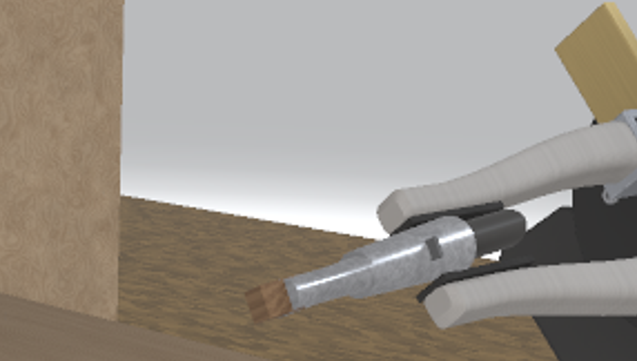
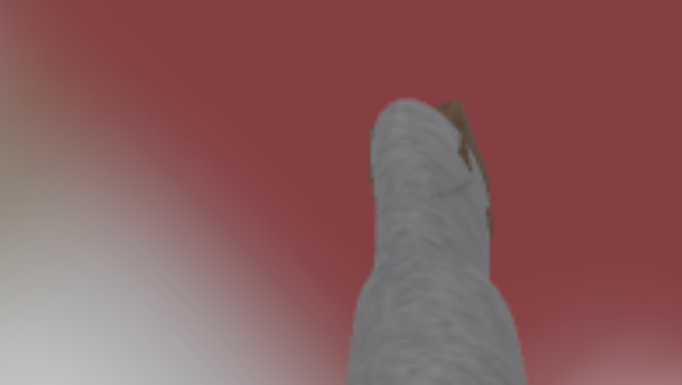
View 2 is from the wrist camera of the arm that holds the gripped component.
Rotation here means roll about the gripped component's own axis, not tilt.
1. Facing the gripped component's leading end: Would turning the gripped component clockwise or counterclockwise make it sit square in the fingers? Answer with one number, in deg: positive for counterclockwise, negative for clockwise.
16.3
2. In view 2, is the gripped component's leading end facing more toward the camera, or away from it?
away
